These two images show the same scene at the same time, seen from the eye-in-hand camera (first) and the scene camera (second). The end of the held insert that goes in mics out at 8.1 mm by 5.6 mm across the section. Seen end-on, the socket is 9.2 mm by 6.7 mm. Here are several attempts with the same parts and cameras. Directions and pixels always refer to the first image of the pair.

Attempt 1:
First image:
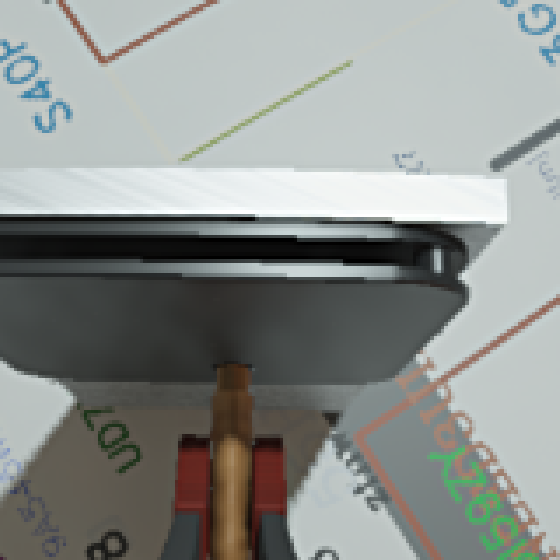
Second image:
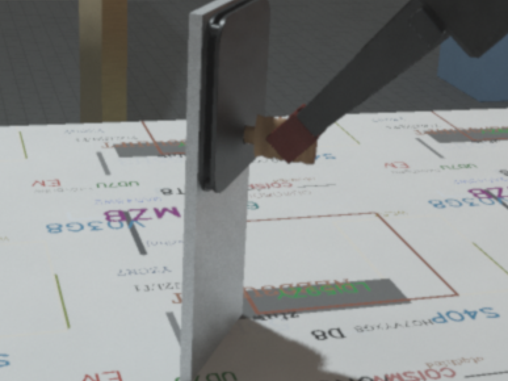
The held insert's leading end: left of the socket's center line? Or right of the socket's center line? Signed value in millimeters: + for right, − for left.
0.0
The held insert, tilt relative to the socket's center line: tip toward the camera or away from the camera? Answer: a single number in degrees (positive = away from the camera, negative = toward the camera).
0
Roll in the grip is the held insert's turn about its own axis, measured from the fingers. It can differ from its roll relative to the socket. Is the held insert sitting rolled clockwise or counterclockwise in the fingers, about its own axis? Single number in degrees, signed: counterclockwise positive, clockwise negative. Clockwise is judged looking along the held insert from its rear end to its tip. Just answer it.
0
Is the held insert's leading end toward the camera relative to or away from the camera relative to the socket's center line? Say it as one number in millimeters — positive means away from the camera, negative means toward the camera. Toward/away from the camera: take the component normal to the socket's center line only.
0.0
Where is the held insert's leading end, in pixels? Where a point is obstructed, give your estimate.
[233, 368]
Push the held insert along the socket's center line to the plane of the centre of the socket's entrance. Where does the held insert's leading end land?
[233, 367]

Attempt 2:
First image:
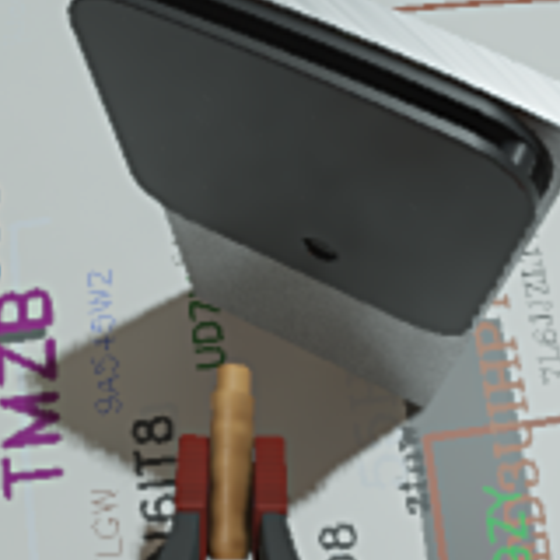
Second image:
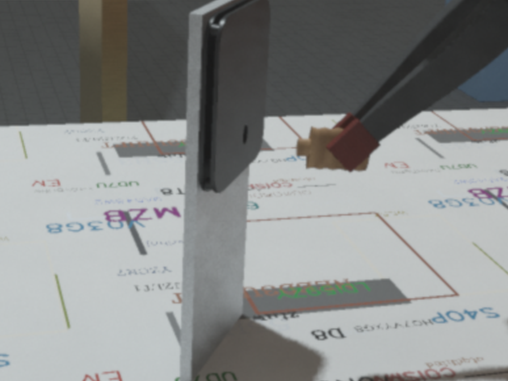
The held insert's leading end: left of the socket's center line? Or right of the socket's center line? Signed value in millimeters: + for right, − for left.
-3.7
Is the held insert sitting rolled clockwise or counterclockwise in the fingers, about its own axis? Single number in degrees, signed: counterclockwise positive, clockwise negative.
7
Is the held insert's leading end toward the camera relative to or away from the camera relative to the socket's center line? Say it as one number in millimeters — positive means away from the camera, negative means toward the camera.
1.7
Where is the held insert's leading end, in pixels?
[233, 368]
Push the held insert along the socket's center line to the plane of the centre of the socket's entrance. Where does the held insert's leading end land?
[299, 242]

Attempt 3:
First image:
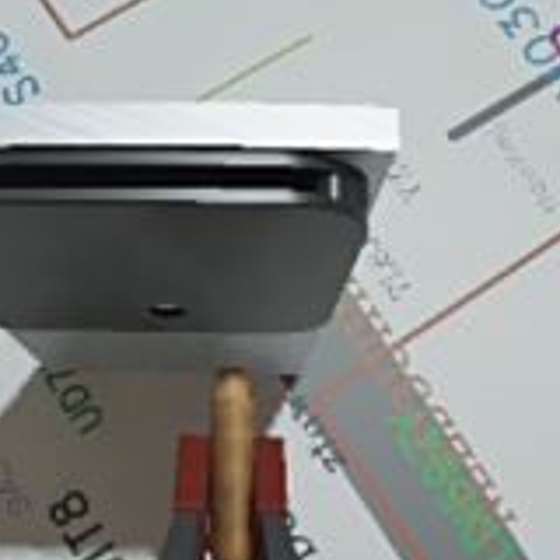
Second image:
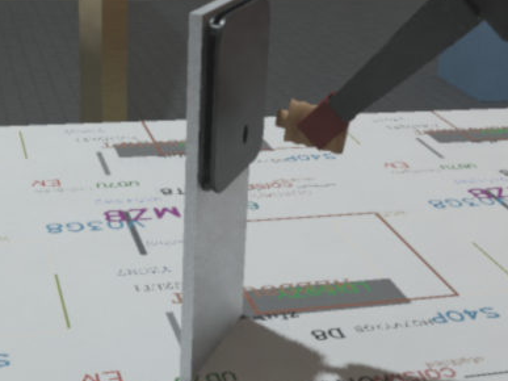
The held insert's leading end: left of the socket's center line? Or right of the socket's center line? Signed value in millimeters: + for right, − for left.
11.2
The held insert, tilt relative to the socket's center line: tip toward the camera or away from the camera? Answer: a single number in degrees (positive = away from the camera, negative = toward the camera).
-6
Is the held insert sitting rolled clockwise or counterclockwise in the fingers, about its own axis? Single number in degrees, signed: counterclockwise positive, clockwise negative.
-7
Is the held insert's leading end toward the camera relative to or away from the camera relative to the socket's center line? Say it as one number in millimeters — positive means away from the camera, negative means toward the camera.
-6.3
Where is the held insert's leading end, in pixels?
[231, 369]
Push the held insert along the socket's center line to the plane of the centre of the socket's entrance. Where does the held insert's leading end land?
[232, 305]
